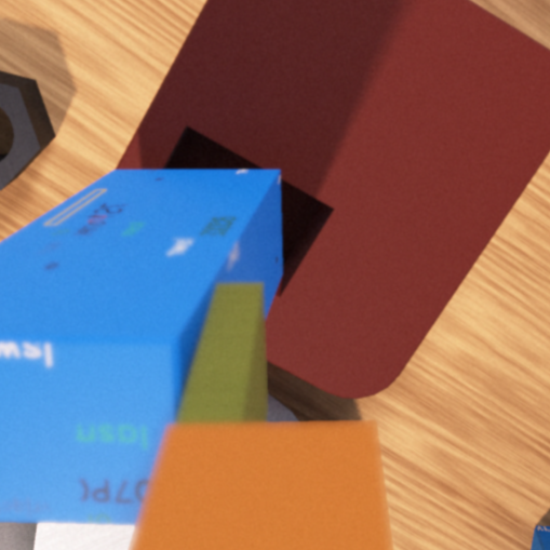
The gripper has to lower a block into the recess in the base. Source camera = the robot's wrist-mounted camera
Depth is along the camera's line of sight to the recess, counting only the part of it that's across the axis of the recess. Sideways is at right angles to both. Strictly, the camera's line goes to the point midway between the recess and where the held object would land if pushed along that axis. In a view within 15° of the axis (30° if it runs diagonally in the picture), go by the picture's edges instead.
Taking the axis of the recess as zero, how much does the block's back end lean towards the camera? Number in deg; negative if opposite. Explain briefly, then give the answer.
If it were straight, the block would be seen about 19° from end-on
It's seen about 18° from end-on
Its back end leans 19 - 18 = 1° towards the camera, so its leading end points away from the camera
So: 1
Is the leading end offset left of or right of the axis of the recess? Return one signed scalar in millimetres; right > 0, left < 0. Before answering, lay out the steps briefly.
Leading end at [199, 221], recess at [234, 213]
Gap along the axis ≈ 8.9 mm
Pushed straight in, it lands at [204, 208]
Its miss has a component of 29.6 px left
Scale that way ≈ 4.78 px/mm
Offset = 29.6 / 4.78 = 6.2 mm
So: -6.2
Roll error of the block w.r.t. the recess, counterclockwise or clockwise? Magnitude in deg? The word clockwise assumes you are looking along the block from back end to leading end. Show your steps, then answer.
Across its leading end, its midline runs from [121, 220] to [278, 221]
Matched to the recess, that would run from [129, 180] to [268, 261]
So it's rolled about 31° counterclockwise
So: 31 degrees counterclockwise
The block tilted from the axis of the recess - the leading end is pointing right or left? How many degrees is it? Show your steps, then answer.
Leading end at [199, 221]
50 mm back along its center line: [130, 304]
If it were straight, that would be at [155, 322]
The difference has a component of 30.1 px left
At about 6.88 px/mm, that's 30.1 / 6.88 = 4.4 mm
Its back end leans asin(4.4 / 50) = 5° that way, so its leading end points right
So: 5 degrees right
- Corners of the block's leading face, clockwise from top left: [117, 172], [277, 172], [279, 269], [124, 268]
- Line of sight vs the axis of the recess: 18 degrees
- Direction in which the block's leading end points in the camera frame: [0.07, -0.22, 0.97]
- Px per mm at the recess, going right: 4.8
